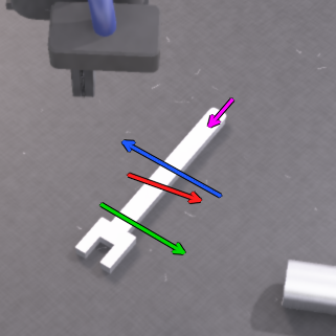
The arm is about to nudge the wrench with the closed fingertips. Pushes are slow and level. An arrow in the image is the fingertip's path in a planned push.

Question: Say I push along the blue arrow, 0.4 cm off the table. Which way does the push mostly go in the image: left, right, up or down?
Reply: left

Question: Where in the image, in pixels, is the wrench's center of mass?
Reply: (153, 191)

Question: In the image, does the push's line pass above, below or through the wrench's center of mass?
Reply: Above it

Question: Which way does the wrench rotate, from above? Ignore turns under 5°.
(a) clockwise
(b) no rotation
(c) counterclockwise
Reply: c
